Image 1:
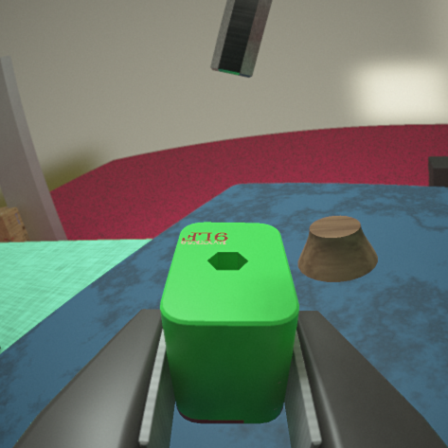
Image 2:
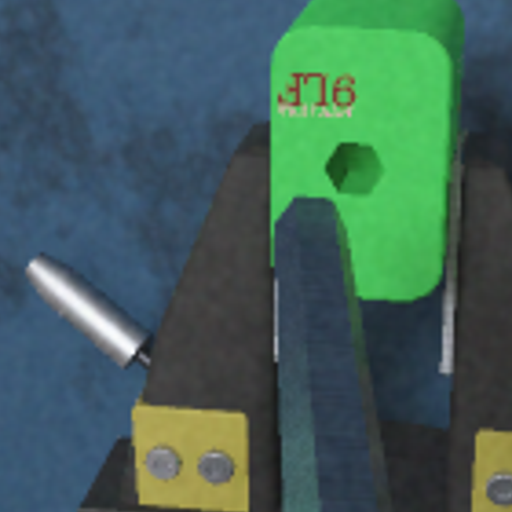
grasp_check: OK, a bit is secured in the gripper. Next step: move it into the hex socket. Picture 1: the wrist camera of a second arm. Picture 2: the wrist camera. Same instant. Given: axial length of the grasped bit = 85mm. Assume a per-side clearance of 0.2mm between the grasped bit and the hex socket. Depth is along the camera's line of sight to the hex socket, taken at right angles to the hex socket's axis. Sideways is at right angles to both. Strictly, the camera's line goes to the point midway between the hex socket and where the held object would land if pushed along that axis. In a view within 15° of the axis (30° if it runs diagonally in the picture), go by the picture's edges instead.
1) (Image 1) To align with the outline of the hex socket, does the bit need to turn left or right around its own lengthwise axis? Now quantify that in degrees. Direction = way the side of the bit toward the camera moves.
right, 6°
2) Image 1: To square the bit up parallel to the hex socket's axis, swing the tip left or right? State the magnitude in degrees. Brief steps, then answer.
Tip at (230, 73)
10 mm back along its center line: (244, 18)
If it were straight, that would be at (232, 17)
The difference has a component of 11.6 px right
At about 6.06 px/mm, that's 11.6 / 6.06 = 1.9 mm
Its back end leans asin(1.9 / 10) = 11° that way, so its tip points left
So: right, 11°
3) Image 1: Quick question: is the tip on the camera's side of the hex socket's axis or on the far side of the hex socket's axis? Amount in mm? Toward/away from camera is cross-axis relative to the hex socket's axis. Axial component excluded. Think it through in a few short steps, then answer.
Image 1: tip at (230, 73), hex socket at (227, 260)
Image 2: tip at (310, 225), hex socket at (354, 169)
Let g be the gap along the axis, d the offset away from image 1's camera, and s the offset to the right in image 1
s ≈ -0.2 mm
In image 1 it looks 31.4 mm out along the axis: 0.86 g + 0.51 d = 31.4
In image 2 it looks 6.8 mm out along the axis: 0.35 g - 0.88 d - 0.32 s = 6.8
Solving: g = 33.2 mm, d = 5.6 mm
So: far side, 5.6 mm
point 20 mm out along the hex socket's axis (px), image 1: (229, 154)
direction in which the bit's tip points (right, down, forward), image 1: [-0.24, 0.85, 0.47]
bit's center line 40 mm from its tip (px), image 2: (330, 430)
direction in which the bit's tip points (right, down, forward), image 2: [-0.14, -0.49, 0.86]
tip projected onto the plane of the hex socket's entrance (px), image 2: (353, 126)
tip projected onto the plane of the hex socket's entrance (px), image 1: (226, 246)
